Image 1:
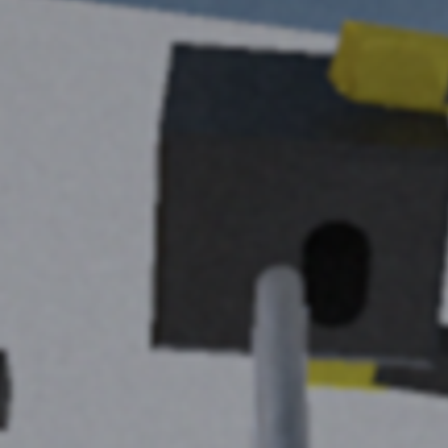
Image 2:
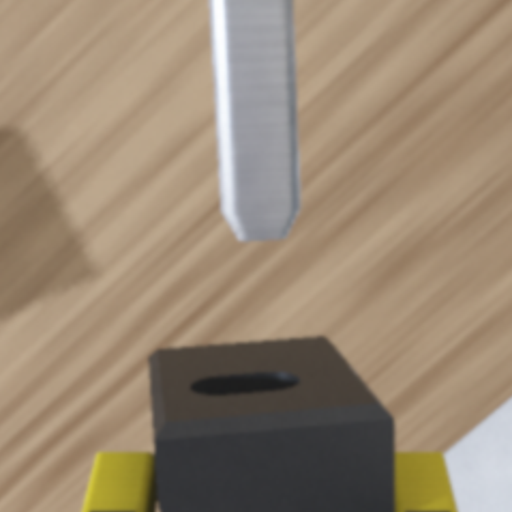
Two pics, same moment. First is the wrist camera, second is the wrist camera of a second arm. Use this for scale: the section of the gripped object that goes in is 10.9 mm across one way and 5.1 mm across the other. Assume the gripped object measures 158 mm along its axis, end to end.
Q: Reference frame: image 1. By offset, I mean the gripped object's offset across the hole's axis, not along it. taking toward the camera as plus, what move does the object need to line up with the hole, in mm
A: -5.1 mm
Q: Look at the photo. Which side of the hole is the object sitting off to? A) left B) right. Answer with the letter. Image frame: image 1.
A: A
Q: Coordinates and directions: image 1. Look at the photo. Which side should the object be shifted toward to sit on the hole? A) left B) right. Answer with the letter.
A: B
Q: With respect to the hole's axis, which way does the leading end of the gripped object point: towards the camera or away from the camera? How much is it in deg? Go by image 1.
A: 0 deg
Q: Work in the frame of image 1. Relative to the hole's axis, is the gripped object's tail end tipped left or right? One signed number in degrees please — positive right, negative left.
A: 0
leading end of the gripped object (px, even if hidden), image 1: (277, 297)
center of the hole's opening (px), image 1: (334, 275)
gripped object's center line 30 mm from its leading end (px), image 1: (279, 418)
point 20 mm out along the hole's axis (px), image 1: (340, 343)
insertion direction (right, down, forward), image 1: [-0.03, -0.50, 0.87]
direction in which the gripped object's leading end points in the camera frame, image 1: [-0.03, -0.50, 0.87]
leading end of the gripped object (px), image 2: (262, 238)
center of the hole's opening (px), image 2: (245, 383)
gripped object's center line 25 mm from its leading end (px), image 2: (253, 45)
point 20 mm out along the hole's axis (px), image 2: (237, 232)
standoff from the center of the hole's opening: 17.8 mm
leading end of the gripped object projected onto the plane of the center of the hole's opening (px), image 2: (268, 365)
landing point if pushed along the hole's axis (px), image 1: (277, 239)
